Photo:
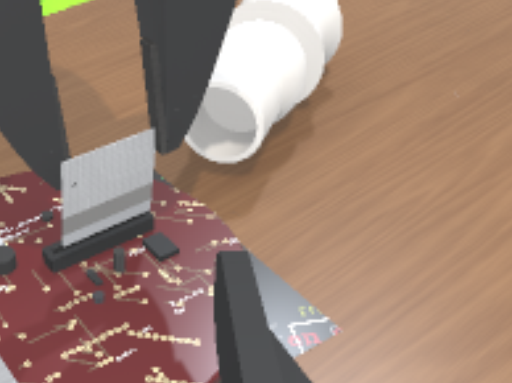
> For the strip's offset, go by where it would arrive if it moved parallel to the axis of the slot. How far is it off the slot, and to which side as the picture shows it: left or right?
2.4 mm to the right

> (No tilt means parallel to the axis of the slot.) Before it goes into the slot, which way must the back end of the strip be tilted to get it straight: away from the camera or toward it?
The back end must be tilted 3° away from the camera.

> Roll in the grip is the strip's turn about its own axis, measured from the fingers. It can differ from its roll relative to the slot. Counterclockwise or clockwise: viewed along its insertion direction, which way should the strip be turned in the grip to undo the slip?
It should be turned clockwise in the grip.

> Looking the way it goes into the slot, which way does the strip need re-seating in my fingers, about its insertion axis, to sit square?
Clockwise

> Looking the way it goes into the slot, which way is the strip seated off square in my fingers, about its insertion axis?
Counterclockwise

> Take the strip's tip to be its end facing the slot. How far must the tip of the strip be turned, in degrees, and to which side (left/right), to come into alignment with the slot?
5 degrees, right

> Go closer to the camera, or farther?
Farther.

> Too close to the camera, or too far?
Too close.

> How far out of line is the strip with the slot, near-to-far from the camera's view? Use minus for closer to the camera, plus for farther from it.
-4.6 mm
